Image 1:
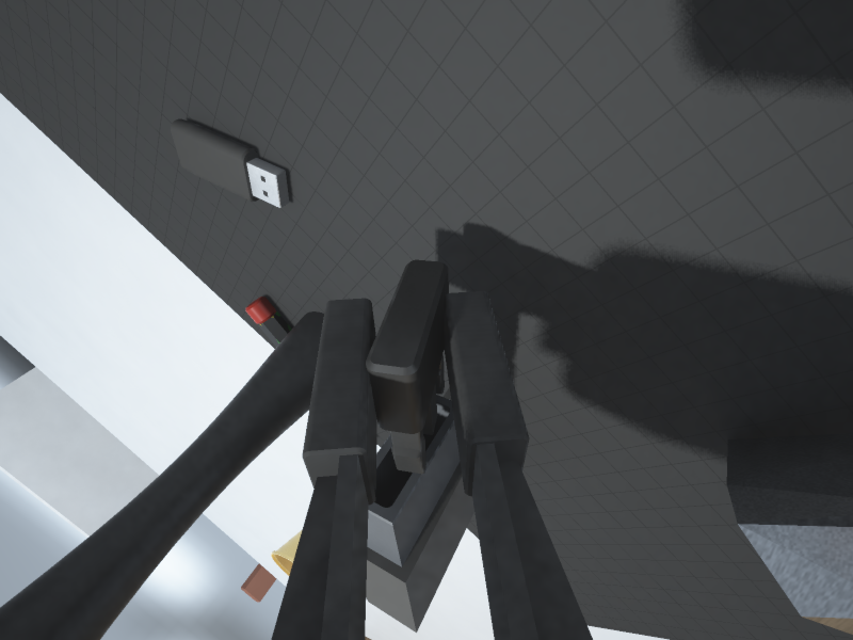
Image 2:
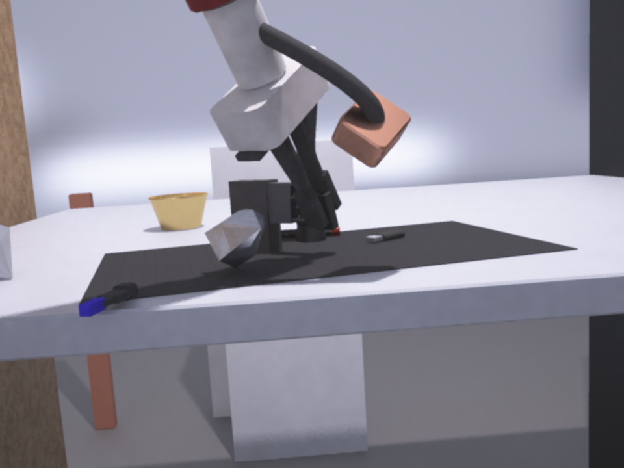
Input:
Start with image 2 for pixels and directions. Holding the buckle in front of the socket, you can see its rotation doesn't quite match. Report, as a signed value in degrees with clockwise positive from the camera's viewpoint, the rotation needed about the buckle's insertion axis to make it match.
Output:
+17 degrees
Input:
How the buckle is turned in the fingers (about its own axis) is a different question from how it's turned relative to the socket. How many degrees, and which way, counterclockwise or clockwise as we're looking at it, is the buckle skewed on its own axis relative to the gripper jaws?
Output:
16 degrees clockwise
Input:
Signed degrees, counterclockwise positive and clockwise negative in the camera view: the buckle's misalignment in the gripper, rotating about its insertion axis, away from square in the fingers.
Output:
-16°
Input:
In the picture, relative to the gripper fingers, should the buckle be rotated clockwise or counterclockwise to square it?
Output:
It should be rotated counterclockwise.
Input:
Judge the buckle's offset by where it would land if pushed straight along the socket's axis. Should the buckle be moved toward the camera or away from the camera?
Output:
toward the camera
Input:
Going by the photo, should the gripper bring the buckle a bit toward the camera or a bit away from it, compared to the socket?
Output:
A bit toward the camera, 1.1 mm.
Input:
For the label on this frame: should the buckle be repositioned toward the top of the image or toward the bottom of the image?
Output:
Top
